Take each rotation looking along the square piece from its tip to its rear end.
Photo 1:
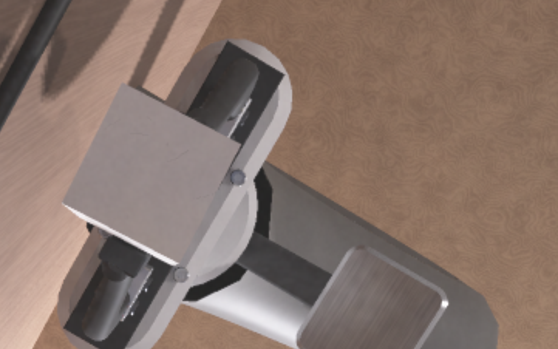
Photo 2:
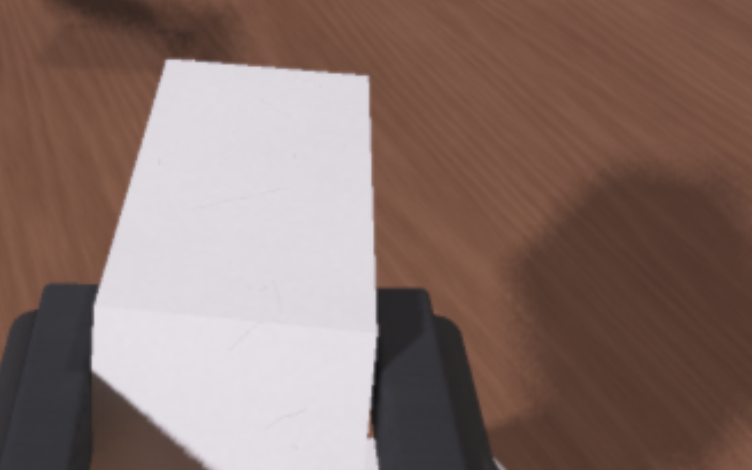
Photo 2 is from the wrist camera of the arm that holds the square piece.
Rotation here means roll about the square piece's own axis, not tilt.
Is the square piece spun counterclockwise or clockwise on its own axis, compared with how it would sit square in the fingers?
Counterclockwise
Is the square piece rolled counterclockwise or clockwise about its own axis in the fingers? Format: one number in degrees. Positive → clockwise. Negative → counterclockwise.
-3
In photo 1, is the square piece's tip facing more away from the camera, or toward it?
Toward
